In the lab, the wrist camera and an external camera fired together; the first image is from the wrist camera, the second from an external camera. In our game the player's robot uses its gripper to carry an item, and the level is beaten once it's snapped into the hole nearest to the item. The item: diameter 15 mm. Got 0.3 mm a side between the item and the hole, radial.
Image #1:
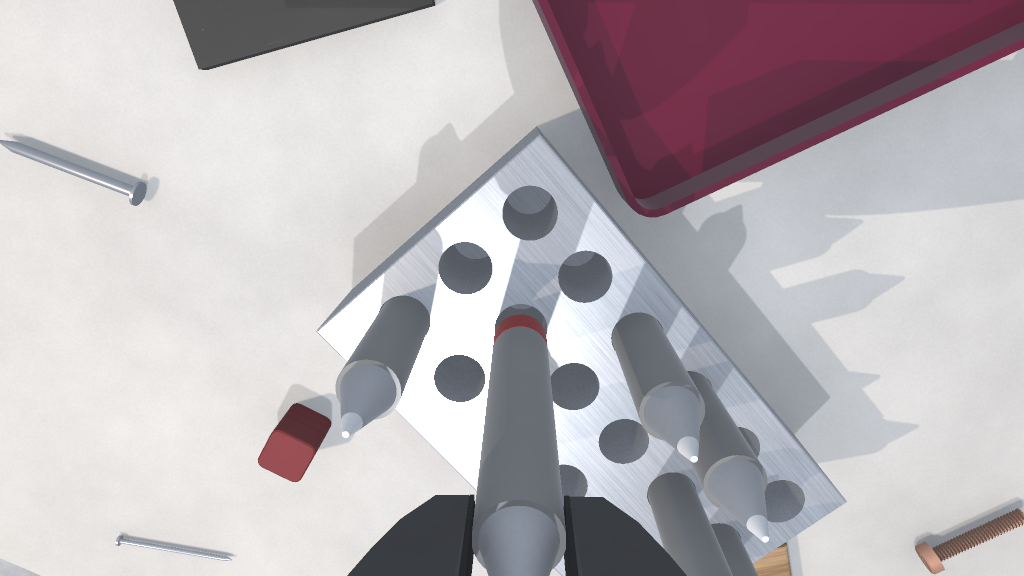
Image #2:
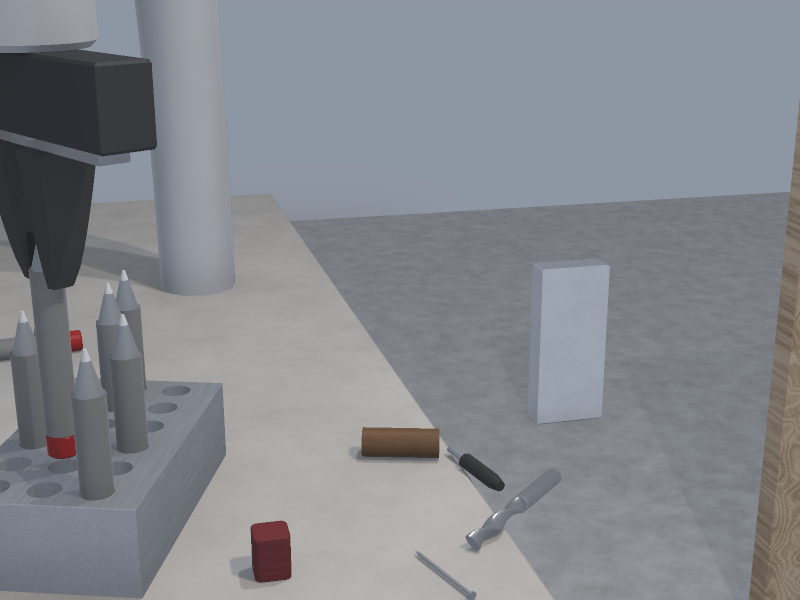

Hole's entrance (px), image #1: [520, 329]
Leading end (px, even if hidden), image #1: [520, 338]
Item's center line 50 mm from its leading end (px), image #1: [519, 420]
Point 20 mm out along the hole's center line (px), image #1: [520, 354]
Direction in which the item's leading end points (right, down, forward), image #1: [0.01, -0.28, 0.96]
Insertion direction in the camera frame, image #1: [0.02, -0.28, 0.96]
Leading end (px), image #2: [64, 453]
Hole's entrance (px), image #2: [65, 466]
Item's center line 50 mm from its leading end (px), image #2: [54, 352]
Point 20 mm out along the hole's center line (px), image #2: [61, 427]
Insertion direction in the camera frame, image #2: [0.00, 0.95, 0.30]
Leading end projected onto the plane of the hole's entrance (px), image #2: [65, 466]
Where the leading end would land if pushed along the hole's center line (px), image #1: [520, 329]

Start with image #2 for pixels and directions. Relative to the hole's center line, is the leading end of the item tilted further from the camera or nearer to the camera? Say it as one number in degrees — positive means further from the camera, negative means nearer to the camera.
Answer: 0

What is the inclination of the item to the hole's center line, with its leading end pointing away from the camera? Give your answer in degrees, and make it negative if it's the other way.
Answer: 0

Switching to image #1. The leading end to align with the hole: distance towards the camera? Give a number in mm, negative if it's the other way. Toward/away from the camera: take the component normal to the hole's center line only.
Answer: +0.2
